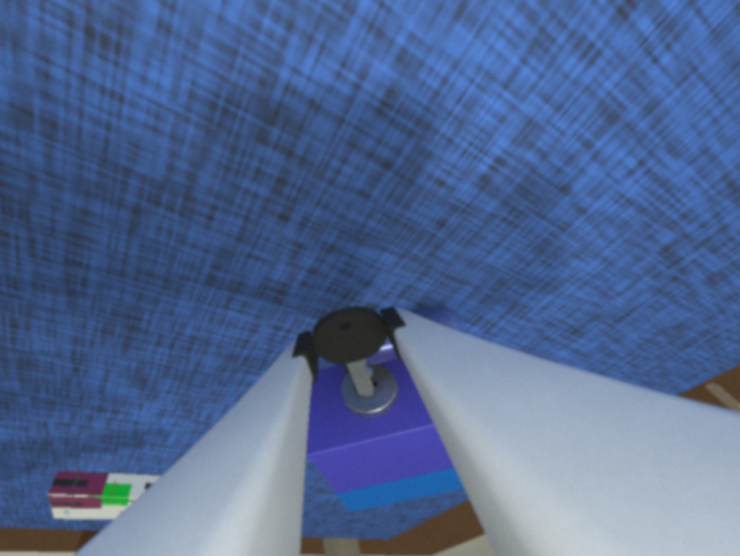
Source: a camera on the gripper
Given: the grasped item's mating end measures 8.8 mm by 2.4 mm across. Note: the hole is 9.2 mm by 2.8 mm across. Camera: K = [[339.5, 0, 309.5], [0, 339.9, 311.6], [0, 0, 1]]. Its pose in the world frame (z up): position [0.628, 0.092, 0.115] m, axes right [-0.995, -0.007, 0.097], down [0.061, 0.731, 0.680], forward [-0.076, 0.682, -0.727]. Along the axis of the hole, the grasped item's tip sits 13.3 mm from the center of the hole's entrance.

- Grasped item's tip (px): (369,393)
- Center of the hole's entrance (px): (368,386)
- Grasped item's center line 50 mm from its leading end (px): (342,315)
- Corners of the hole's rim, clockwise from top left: (358,386), (376,381), (377,386), (359,391)
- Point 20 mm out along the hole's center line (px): (359,362)
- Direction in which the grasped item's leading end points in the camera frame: [0.30, 0.68, 0.67]
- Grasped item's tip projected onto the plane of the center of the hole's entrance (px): (375,408)
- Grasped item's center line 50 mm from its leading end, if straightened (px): (342,315)
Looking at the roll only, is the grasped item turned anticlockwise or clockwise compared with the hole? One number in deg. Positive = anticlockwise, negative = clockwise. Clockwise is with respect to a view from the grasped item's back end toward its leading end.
0
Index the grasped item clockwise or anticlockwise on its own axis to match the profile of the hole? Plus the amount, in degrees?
0°
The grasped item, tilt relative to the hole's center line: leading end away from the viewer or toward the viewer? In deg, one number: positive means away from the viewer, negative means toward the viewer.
0
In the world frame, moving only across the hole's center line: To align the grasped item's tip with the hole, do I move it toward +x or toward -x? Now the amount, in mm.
+x, 0.5 mm
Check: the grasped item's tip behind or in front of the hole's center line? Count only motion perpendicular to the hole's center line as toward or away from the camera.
In front
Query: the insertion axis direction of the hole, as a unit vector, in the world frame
[-0.31, 0.95, 0.00]
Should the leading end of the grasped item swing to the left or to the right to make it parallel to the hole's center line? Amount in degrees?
0°
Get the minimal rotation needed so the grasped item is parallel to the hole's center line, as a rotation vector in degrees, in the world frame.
[0, 0, 0]
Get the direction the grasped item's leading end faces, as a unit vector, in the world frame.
[-0.31, 0.95, 0.00]
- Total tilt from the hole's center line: 0°
